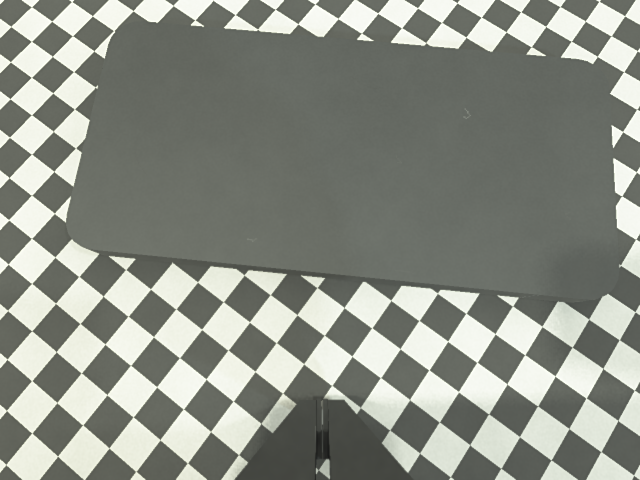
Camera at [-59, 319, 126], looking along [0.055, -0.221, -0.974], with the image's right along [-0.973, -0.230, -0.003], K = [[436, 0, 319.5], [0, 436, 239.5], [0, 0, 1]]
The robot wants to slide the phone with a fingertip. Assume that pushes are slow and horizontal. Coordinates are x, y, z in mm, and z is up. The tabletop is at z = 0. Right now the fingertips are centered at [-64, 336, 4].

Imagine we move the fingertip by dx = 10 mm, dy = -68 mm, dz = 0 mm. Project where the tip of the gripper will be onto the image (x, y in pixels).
[340, 167]

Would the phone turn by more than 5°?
No

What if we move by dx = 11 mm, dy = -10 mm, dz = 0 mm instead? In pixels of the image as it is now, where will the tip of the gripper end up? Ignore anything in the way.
[289, 361]

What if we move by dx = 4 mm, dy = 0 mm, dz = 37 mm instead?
[298, 437]

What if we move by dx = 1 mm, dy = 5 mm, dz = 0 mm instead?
[313, 430]

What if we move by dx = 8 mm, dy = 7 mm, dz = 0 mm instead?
[287, 432]
